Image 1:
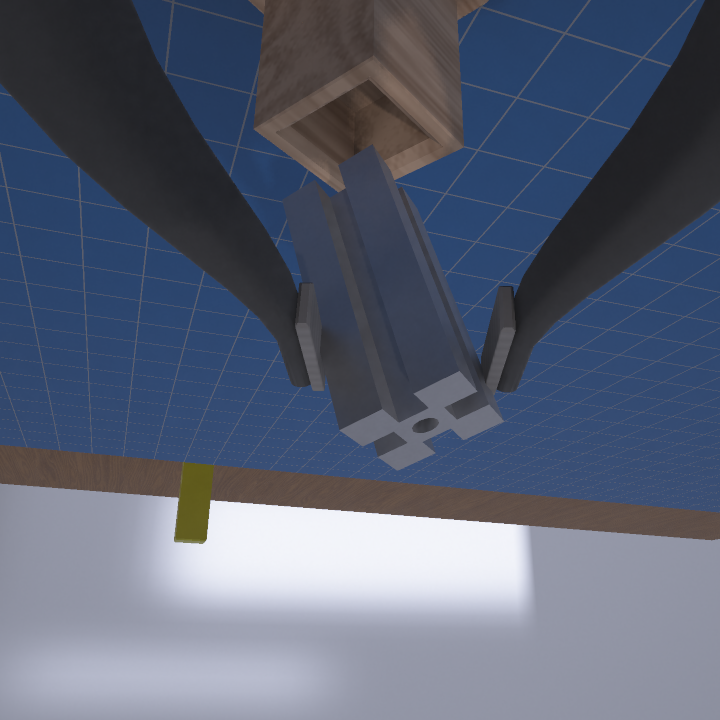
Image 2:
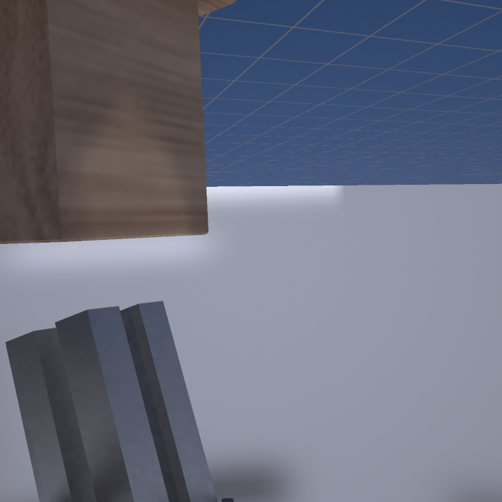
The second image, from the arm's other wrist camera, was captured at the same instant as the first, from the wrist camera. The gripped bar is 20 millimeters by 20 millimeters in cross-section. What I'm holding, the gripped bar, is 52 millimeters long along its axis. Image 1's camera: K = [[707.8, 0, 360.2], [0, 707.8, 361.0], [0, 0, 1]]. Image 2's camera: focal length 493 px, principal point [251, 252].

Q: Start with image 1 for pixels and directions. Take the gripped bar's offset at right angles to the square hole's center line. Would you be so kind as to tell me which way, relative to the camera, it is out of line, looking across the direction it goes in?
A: Away from the camera

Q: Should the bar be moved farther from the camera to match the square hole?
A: No

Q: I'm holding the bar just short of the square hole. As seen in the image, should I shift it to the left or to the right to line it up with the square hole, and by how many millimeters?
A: To the right, 1.3 mm

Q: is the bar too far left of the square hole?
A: yes

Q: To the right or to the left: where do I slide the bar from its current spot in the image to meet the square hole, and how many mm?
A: To the right, 1.3 mm

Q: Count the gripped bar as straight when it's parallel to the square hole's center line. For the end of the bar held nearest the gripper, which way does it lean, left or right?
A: right

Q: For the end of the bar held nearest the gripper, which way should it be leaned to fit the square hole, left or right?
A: left

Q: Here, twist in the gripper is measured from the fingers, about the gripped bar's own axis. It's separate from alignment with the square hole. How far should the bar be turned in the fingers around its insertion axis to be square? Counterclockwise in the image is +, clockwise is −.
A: -27°

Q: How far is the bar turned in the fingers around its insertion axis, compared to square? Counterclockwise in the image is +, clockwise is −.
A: 27°

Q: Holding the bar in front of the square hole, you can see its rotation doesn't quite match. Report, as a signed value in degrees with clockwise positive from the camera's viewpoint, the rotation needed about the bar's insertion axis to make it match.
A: -11 degrees

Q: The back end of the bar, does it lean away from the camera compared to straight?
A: No

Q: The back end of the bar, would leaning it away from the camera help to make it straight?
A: Yes

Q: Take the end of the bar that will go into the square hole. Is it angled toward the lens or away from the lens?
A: Away from the lens
